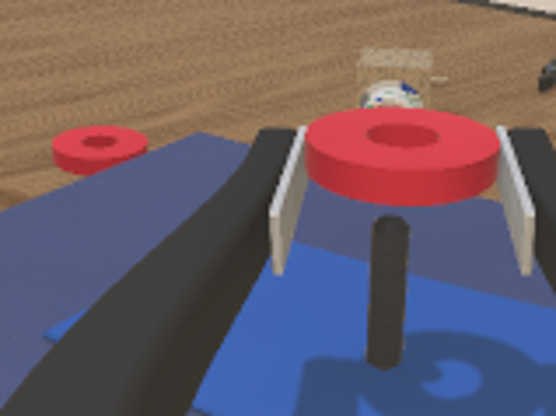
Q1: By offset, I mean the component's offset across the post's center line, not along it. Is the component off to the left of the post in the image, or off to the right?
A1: It's off to the right.
